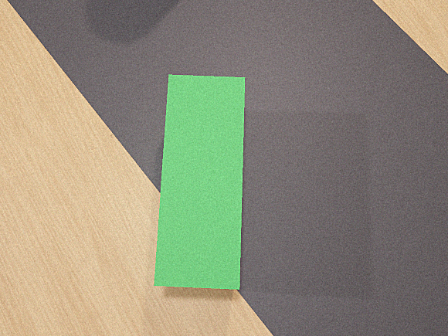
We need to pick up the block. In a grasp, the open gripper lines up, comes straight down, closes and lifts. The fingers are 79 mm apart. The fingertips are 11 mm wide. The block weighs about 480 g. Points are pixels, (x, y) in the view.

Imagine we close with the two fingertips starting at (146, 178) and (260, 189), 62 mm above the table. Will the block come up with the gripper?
Yes.
